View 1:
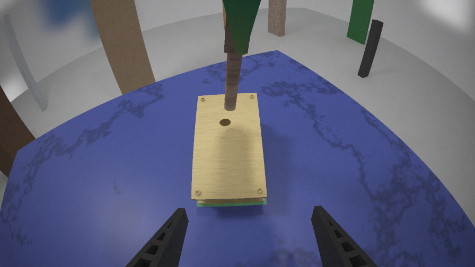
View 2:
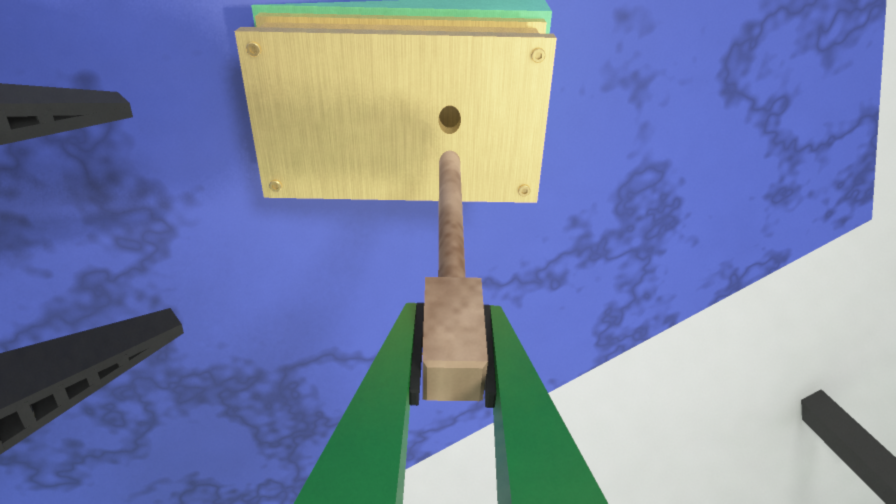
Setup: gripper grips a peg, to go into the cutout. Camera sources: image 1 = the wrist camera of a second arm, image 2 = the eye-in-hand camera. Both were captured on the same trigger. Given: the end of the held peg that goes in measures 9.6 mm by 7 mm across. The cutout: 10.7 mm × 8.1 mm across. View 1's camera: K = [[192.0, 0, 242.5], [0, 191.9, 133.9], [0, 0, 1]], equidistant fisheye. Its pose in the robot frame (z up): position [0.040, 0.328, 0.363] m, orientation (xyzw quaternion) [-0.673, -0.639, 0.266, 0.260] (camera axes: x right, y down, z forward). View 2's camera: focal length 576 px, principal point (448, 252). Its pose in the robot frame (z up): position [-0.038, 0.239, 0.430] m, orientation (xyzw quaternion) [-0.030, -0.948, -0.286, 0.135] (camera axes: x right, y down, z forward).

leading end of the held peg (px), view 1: (229, 107)
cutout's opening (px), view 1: (225, 122)
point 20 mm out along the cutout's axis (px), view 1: (222, 110)
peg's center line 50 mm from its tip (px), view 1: (234, 61)
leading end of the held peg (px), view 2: (449, 163)
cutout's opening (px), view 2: (449, 119)
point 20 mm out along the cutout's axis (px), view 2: (449, 141)
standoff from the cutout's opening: 23.1 mm
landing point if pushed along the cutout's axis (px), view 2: (449, 136)
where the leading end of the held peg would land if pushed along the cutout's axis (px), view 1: (231, 122)
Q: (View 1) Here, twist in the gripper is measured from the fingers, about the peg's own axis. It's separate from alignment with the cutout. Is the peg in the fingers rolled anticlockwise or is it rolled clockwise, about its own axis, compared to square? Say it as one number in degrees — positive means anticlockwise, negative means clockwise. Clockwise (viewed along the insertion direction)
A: 0
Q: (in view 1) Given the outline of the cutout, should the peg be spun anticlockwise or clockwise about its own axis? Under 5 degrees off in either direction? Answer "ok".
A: ok
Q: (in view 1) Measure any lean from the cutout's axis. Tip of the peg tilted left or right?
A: Left
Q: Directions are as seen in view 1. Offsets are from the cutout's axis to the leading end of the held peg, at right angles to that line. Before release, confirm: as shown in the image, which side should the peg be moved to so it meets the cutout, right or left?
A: Left
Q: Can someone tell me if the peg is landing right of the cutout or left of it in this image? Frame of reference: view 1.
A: It's landing right of it.
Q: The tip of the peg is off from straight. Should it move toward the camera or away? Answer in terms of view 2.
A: away
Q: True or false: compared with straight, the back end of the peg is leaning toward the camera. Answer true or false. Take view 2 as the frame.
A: false
